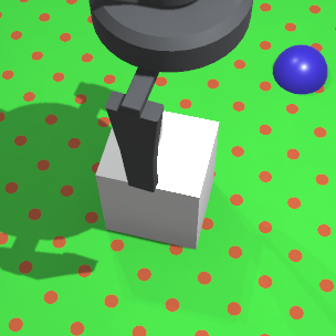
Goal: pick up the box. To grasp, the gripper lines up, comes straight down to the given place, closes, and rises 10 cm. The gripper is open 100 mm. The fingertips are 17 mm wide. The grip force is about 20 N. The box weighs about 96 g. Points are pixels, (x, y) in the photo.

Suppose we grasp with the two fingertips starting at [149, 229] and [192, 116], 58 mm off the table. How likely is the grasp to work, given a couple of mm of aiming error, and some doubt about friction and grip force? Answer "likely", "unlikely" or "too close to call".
likely
